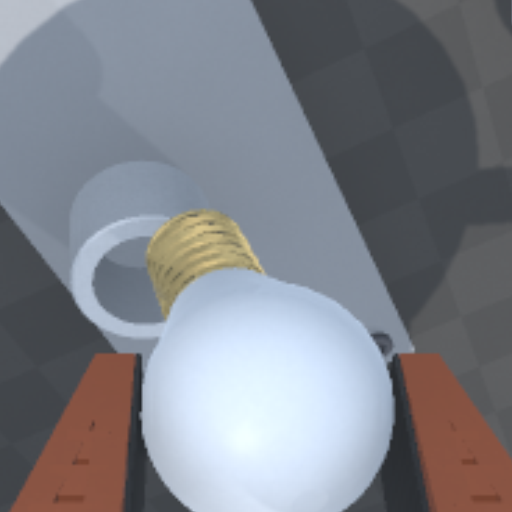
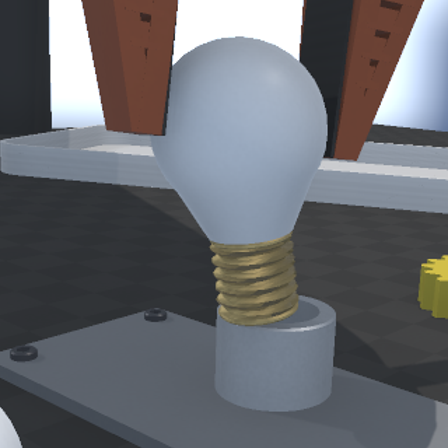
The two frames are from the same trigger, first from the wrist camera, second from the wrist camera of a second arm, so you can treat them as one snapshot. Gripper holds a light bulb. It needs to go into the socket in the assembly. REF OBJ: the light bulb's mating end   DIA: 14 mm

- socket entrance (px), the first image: (147, 281)
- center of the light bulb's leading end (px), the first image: (193, 250)
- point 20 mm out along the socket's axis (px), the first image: (159, 378)
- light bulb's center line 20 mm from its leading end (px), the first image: (237, 345)
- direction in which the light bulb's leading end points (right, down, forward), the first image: [-0.27, -0.62, 0.73]
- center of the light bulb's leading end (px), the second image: (259, 311)
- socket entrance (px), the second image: (276, 309)
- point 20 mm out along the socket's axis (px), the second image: (282, 199)
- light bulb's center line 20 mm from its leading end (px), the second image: (246, 195)
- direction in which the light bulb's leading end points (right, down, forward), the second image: [0.09, 0.94, 0.33]
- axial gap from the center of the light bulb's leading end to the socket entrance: 2 mm
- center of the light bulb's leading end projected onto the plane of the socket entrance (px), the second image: (258, 324)
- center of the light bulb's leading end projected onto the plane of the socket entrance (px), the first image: (192, 240)
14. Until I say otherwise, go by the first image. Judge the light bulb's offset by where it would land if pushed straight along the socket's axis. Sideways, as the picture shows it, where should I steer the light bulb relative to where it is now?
Further left
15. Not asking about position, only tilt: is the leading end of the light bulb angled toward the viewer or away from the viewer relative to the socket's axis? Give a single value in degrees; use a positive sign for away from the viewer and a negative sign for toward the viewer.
-1
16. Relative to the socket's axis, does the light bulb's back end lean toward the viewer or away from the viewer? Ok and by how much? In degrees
1° away
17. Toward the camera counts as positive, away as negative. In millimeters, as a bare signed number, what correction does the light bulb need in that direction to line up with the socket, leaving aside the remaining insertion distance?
-6
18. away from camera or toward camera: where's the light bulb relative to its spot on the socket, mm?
toward camera, 6 mm
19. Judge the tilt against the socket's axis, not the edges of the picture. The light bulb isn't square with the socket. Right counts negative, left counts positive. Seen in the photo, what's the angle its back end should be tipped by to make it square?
9°
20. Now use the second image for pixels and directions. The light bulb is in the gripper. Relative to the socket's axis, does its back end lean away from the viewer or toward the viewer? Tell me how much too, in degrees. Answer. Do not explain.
3° toward
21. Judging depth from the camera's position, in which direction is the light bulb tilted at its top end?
Toward the camera's position
